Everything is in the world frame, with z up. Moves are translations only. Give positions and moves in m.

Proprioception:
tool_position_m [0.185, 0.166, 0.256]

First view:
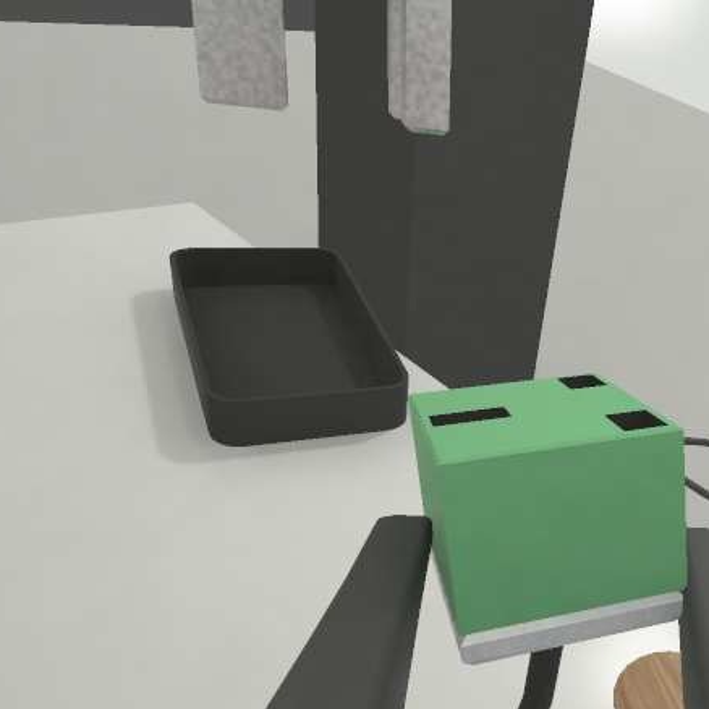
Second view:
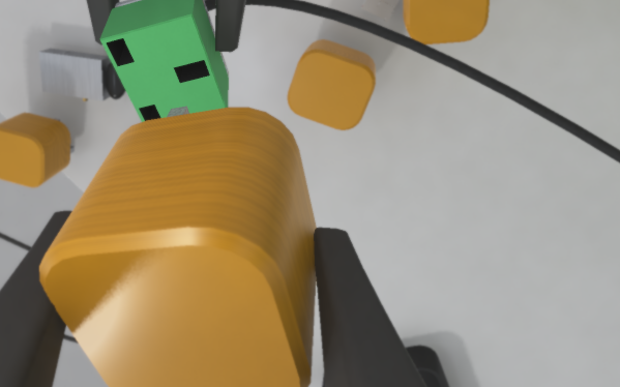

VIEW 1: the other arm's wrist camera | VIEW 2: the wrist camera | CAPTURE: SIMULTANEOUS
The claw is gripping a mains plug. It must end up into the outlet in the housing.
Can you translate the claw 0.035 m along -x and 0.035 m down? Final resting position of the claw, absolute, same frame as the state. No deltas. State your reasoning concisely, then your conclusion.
Now at [0.185, 0.166, 0.256]
Move by [-0.035, 0.000, -0.035]
x: 0.185 - 0.035 = 0.150
y: 0.166 + 0.000 = 0.166
z: 0.256 - 0.035 = 0.221
Answer: [0.150, 0.166, 0.221]
